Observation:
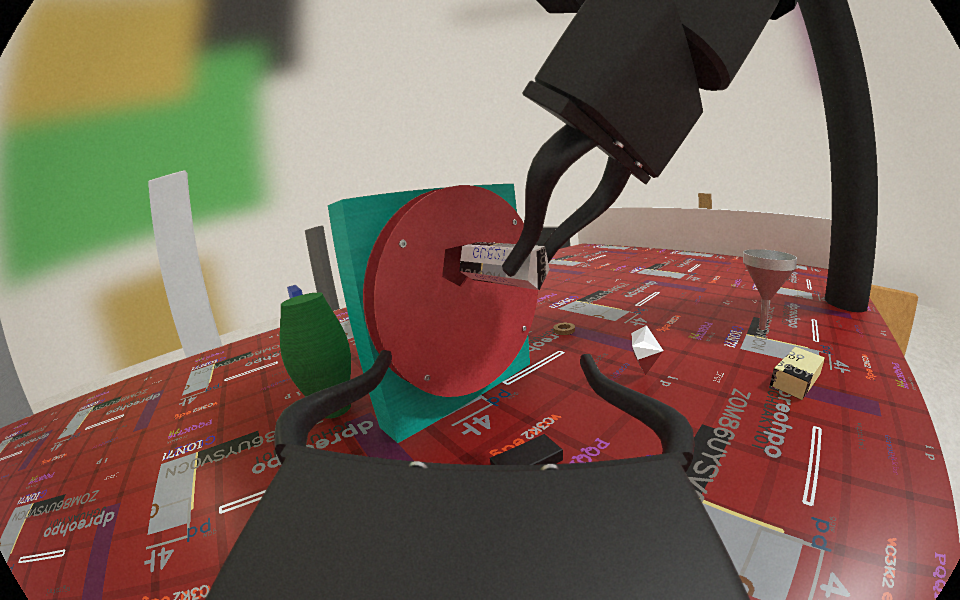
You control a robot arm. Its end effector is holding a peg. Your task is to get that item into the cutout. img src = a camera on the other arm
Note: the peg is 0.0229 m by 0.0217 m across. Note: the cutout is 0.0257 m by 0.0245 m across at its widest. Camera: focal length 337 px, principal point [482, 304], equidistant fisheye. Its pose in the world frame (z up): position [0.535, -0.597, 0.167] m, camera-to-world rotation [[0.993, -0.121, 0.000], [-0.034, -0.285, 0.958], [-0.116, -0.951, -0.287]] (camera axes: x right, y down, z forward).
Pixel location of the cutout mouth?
[458, 265]

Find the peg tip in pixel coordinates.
[471, 260]

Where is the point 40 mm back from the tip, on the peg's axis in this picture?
[531, 266]

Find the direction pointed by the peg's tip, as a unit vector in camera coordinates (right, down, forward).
[-0.78, -0.16, 0.61]

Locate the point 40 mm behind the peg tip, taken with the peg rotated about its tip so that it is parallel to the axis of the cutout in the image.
[525, 263]

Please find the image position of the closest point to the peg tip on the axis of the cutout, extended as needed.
[466, 265]

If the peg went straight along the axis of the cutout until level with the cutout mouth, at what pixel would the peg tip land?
[463, 259]

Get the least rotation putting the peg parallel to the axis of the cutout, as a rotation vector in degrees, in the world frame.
[-3, -3, -7]

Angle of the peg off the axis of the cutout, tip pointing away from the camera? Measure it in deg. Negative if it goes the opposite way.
-8

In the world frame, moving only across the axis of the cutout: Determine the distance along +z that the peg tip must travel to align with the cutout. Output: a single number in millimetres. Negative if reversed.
-2.2

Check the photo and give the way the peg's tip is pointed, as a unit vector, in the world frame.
[-0.75, 0.65, 0.07]

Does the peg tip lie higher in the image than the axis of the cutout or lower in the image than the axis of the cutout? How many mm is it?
Higher, 3.3 mm

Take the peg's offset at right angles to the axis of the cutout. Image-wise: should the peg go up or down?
Down

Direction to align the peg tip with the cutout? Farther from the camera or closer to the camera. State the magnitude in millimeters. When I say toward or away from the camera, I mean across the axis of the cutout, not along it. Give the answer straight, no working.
Closer, 4.1 mm

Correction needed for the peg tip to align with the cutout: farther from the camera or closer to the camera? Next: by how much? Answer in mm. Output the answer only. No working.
Closer, 4.1 mm
